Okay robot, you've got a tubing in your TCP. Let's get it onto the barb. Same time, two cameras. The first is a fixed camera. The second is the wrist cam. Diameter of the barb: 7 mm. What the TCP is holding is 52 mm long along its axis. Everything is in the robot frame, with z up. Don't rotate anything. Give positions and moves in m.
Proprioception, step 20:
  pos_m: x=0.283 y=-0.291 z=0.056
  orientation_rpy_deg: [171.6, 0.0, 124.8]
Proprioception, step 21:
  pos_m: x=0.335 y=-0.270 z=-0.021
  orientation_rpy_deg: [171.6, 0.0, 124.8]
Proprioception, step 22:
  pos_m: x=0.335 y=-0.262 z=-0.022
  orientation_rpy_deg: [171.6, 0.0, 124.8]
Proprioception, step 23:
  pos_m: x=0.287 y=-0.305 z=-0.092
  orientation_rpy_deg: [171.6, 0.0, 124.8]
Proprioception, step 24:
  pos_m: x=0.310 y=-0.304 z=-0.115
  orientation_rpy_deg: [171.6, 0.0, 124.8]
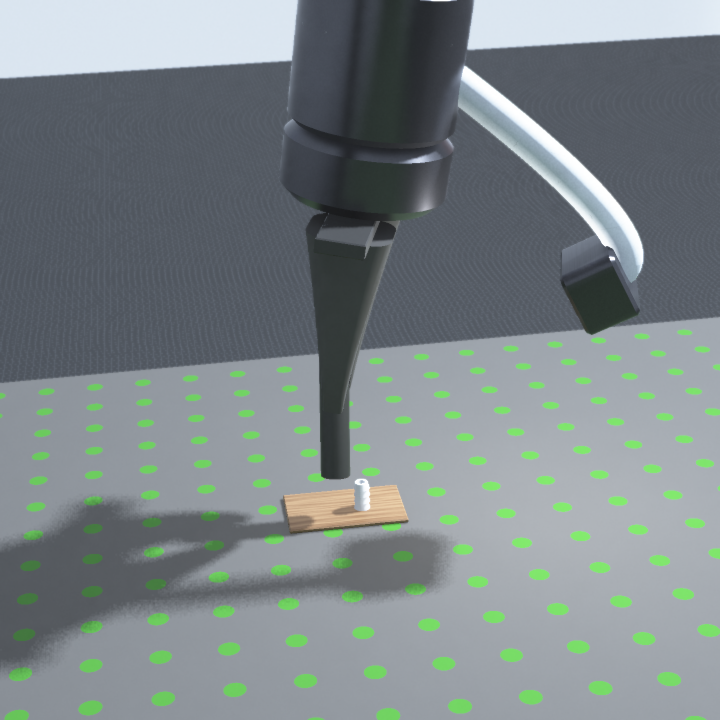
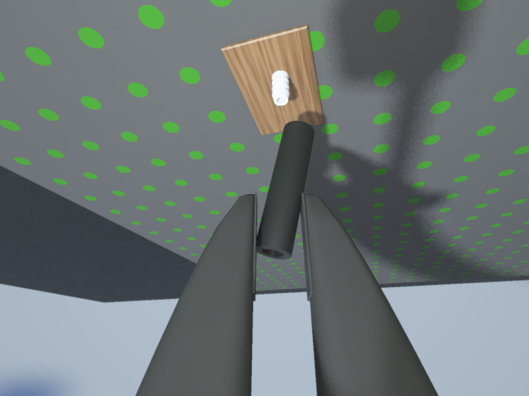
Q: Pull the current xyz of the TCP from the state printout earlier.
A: x=0.310 y=-0.304 z=-0.115
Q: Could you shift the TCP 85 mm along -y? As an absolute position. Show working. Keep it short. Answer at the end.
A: Now at x=0.310 y=-0.304 z=-0.115
Move by x=0.000 y=-0.085 z=0.000
x: 0.310 + 0.000 = 0.310
y: -0.304 - 0.085 = -0.389
z: -0.115 + 0.000 = -0.115
Answer: x=0.310 y=-0.389 z=-0.115
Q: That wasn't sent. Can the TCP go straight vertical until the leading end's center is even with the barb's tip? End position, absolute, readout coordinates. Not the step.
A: x=0.310 y=-0.304 z=-0.122
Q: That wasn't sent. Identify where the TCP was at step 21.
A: x=0.335 y=-0.270 z=-0.021
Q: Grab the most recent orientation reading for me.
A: [171.6, 0.0, 124.8]
